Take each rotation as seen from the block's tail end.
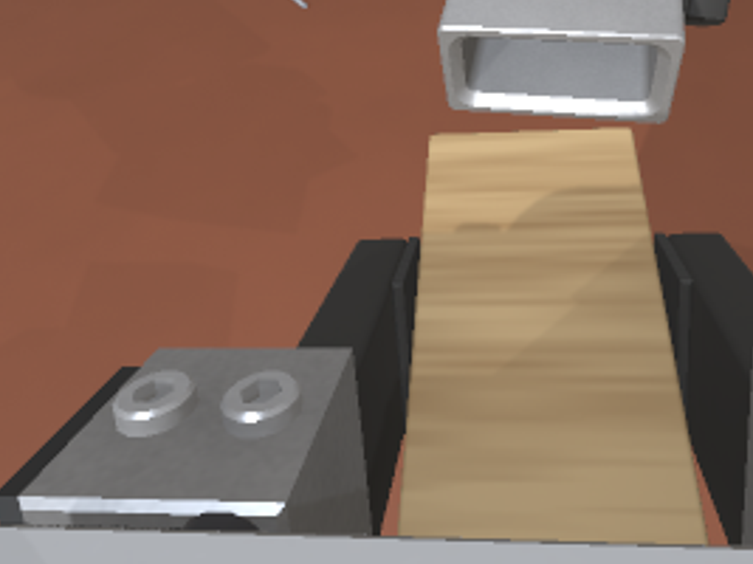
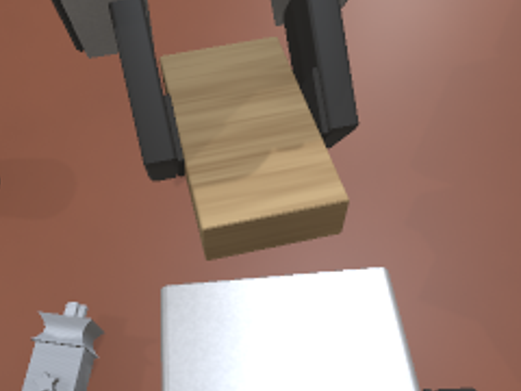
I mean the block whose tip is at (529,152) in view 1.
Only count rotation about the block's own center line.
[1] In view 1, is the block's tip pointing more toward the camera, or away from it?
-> Away
